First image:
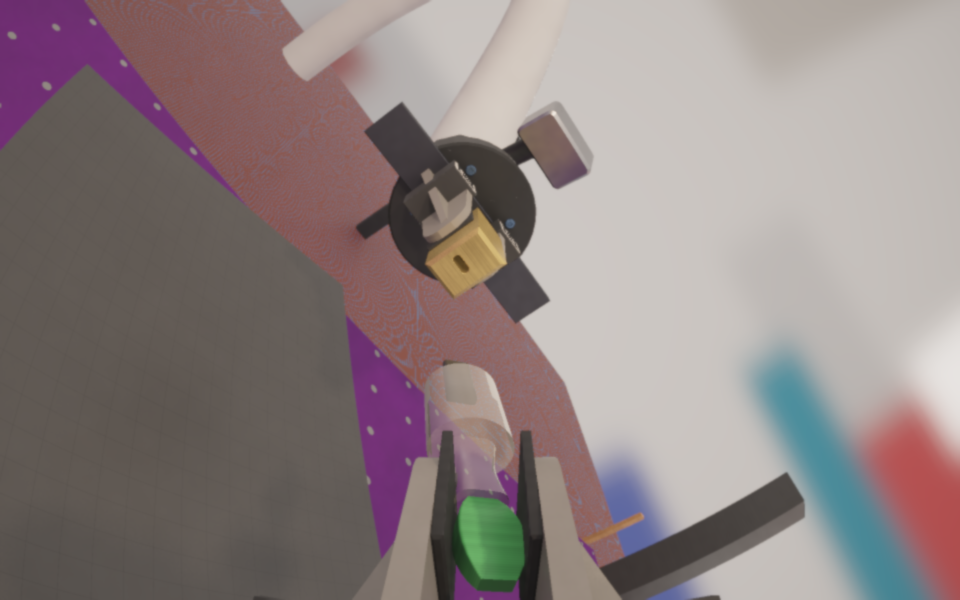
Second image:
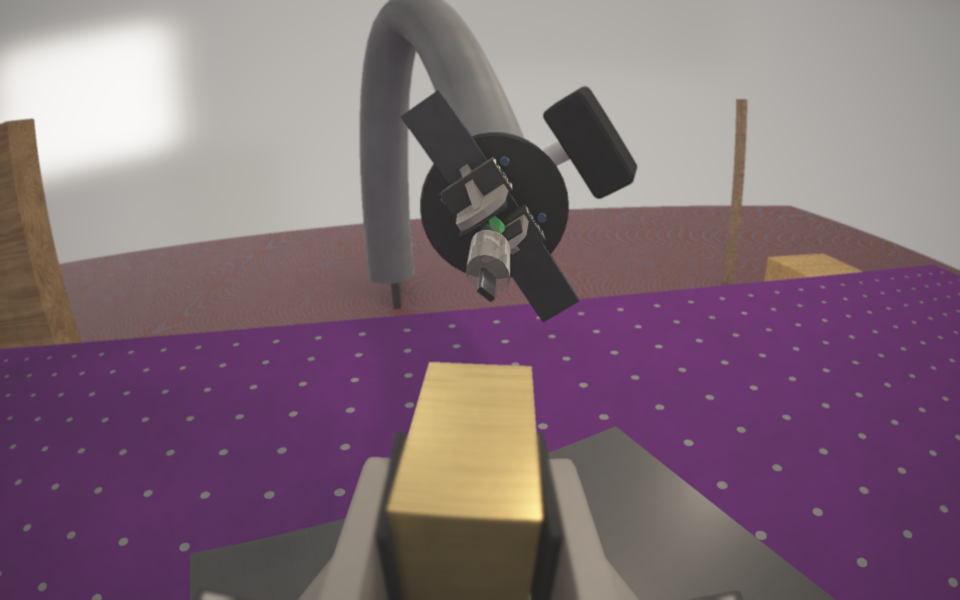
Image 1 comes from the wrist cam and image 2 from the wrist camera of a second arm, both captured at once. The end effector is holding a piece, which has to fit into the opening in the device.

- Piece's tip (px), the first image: (455, 365)
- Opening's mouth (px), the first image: (461, 264)
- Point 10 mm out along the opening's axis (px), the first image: (460, 273)
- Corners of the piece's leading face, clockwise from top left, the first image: (443, 358), (470, 363), (467, 372), (441, 367)
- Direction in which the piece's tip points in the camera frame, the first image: [-0.12, -0.30, 0.95]
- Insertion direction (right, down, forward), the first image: [-0.02, -0.38, 0.93]
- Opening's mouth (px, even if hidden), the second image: (486, 421)
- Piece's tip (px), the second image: (485, 294)
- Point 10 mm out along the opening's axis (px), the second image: (488, 392)
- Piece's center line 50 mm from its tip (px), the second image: (492, 232)
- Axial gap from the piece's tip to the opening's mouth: 67 mm
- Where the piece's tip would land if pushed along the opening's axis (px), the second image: (470, 429)
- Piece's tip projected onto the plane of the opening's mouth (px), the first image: (461, 273)
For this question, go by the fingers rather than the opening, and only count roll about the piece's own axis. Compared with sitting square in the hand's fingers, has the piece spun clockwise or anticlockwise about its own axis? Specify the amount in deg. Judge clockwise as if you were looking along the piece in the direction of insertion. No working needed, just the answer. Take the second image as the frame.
Clockwise, 14 degrees
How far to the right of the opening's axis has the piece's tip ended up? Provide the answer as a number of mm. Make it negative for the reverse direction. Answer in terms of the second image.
-3
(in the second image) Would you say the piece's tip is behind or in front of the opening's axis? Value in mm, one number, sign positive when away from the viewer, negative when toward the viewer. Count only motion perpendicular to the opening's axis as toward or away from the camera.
+2
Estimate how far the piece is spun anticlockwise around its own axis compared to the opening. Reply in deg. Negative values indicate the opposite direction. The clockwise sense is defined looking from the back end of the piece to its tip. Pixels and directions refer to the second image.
+40
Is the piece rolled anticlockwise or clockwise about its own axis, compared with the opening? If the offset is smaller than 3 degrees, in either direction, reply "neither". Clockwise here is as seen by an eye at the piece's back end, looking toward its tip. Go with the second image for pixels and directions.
Anticlockwise
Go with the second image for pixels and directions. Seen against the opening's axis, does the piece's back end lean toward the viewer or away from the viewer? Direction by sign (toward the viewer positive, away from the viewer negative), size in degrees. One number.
+7
